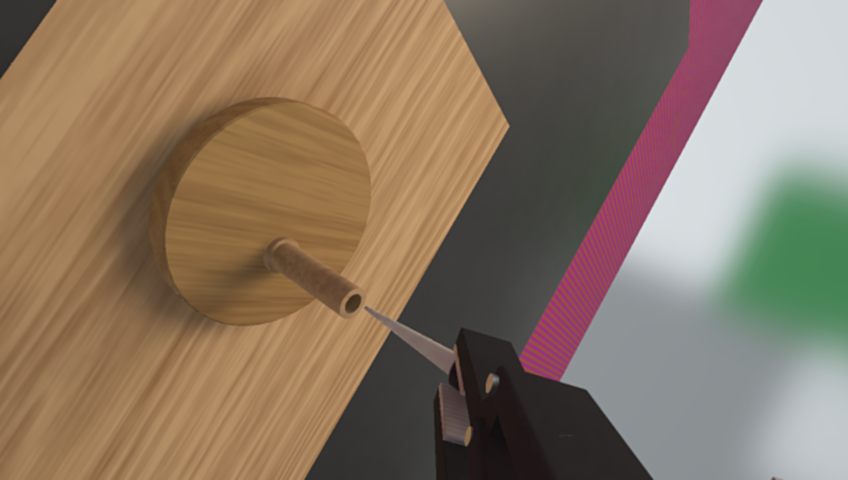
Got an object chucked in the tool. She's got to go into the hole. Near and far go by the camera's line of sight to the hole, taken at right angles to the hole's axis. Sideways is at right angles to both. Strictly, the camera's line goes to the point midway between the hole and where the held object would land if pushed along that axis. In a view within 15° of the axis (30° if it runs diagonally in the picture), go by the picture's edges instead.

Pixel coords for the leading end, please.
x=365, y=307

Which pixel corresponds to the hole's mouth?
x=353, y=303

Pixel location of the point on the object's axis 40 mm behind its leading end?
x=434, y=352

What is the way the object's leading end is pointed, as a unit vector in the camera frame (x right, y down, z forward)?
[-0.74, -0.35, 0.57]

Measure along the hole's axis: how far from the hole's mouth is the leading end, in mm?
3.6 mm

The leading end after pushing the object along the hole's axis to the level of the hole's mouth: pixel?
x=360, y=304

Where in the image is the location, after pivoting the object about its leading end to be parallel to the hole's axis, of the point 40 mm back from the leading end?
x=434, y=354

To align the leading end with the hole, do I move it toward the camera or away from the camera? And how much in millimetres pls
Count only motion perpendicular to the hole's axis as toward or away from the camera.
Toward, 4.3 mm

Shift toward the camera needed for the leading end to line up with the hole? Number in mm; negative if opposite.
4.3

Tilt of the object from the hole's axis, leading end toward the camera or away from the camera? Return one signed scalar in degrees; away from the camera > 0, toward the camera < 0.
1
